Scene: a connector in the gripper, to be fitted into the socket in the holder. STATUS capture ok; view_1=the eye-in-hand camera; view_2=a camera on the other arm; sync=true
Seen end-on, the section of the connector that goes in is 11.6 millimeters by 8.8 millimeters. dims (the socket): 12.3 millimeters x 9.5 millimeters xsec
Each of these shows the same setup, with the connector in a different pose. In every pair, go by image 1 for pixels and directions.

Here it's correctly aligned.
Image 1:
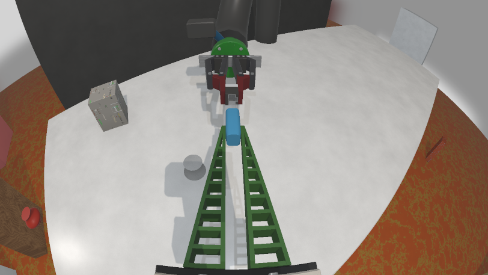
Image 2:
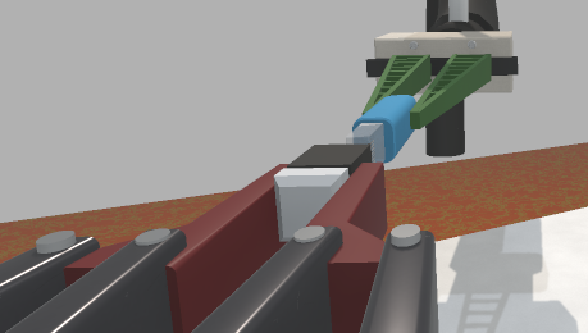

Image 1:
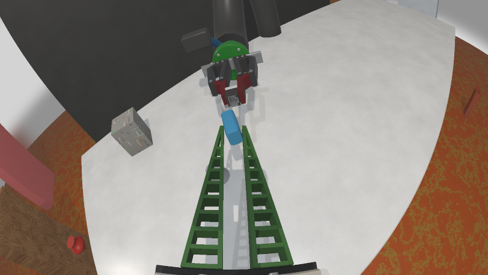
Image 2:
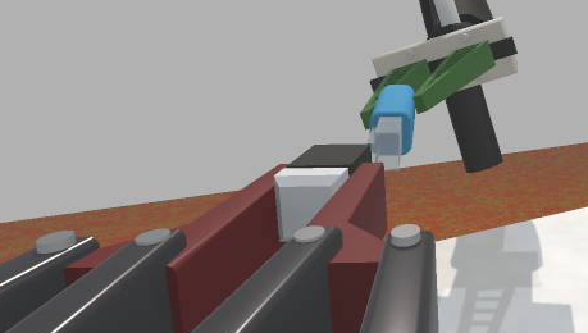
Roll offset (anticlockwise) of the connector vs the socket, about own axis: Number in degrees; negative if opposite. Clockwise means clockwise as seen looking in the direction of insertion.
4
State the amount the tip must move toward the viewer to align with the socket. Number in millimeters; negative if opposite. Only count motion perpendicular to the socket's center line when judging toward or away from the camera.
1.5

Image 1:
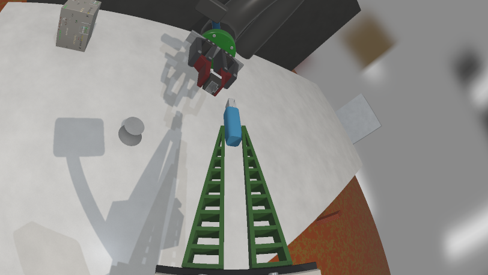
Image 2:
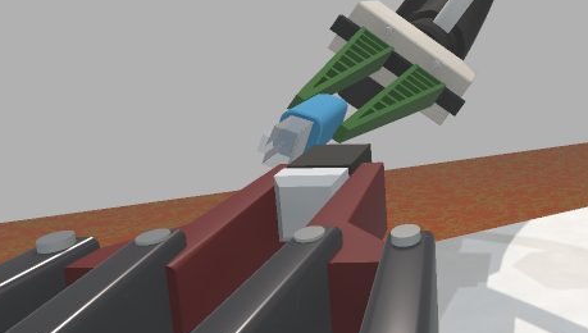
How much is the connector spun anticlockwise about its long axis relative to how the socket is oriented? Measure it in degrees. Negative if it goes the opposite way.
21
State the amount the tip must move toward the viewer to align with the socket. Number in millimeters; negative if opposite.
10.3
